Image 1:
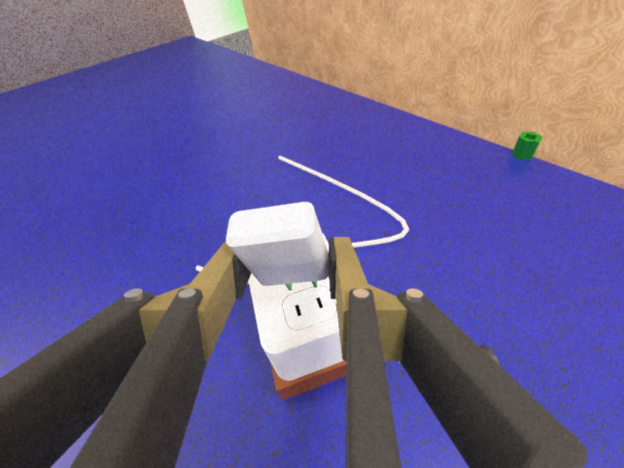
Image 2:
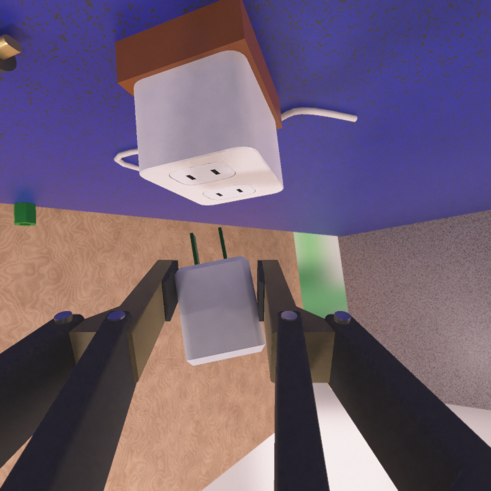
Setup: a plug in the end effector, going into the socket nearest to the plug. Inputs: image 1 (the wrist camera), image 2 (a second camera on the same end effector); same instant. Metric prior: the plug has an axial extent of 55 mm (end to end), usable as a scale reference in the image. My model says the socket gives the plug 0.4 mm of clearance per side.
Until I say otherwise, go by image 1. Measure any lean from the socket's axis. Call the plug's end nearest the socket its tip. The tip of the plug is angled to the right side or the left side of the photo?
It is angled to the right side.
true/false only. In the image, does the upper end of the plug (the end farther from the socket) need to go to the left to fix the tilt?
false
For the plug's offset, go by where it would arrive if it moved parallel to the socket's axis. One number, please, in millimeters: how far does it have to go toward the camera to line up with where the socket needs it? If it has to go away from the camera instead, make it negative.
-3.0 mm
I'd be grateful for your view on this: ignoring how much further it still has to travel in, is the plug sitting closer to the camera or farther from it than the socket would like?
closer
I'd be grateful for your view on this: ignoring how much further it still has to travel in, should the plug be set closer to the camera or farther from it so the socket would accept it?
farther
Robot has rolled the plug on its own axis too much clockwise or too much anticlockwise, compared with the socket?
clockwise
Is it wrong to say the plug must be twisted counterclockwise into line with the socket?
No
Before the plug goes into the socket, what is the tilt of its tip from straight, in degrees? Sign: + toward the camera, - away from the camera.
-8°
